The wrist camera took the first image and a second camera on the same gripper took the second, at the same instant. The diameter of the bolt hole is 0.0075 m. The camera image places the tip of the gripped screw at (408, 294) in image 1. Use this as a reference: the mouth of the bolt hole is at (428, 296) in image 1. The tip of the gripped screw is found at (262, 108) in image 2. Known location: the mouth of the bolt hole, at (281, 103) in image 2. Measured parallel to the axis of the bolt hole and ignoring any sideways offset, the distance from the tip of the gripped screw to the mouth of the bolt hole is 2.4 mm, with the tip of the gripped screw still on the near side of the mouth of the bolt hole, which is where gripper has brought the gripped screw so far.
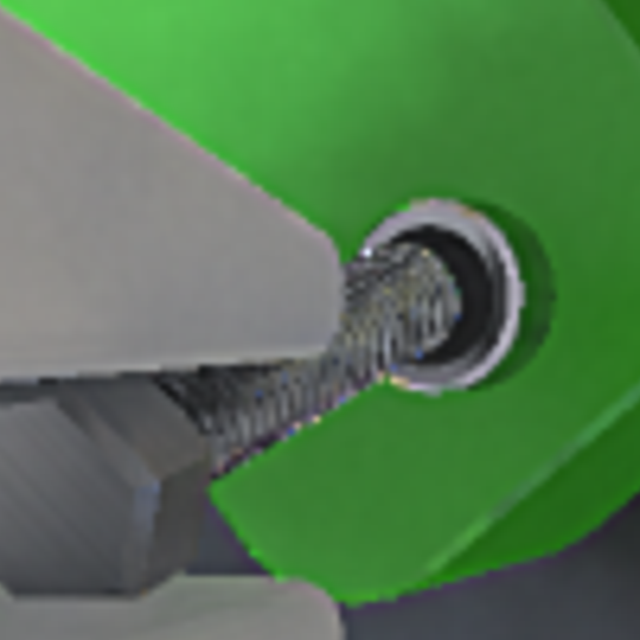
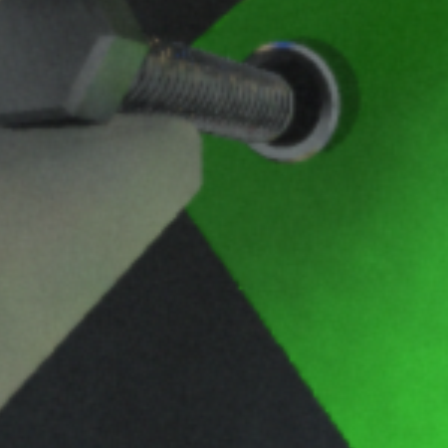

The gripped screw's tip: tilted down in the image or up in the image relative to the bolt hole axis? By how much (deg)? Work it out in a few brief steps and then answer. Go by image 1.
Tip at (408, 294)
20 mm back along its center line: (160, 433)
If it were straight, that would be at (147, 303)
The difference has a component of 131.4 px down in the image
At about 23.55 px/mm, that's 131.4 / 23.55 = 5.6 mm
Its tail end leans asin(5.6 / 20) = 16° that way, so its tip points up in the image
=> 16° up

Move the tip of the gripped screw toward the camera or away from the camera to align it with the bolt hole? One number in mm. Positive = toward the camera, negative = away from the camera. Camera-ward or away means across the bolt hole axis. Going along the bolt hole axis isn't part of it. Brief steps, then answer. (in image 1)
Image 1: tip at (408, 294), bolt hole at (428, 296)
Image 2: tip at (262, 108), bolt hole at (281, 103)
Let g be the gap along the axis, d the offset away from image 1's camera, and s the offset downward in image 1
s ≈ -0.1 mm
In image 1 it looks 1.0 mm out along the axis: 0.51 g + 0.86 d = 1.0
In image 2 it looks 1.5 mm out along the axis: 0.51 g - 0.84 d - 0.19 s = 1.5
Solving: g = 2.4 mm, d = -0.3 mm
=> -0.3
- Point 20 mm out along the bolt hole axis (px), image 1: (178, 304)
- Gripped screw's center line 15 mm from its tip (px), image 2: (153, 78)
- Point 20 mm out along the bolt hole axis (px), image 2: (128, 143)
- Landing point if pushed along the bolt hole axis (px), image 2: (278, 104)
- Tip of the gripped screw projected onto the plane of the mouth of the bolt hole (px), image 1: (433, 293)
